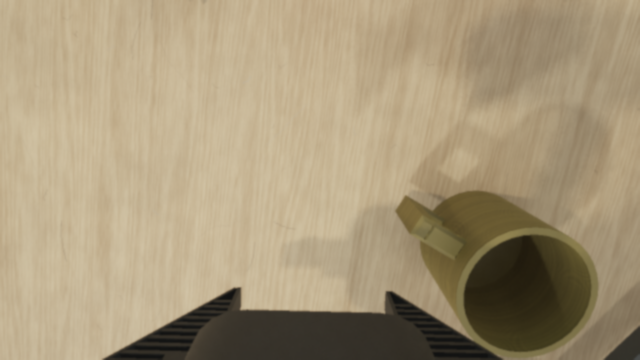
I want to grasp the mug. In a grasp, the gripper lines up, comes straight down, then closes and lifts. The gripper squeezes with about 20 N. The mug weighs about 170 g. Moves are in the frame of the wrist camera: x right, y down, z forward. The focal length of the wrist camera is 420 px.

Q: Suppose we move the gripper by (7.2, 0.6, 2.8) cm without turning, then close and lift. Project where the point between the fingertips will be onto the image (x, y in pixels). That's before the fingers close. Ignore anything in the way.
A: (458, 294)

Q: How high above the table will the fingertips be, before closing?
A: 7.7 cm

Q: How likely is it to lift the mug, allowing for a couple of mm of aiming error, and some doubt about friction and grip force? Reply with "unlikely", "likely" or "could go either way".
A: could go either way

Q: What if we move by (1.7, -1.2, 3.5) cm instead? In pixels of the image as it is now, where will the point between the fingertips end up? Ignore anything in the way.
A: (348, 256)

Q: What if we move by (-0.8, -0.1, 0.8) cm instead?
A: (295, 291)

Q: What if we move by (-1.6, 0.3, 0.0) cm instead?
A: (276, 305)

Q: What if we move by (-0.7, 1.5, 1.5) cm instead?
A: (299, 321)
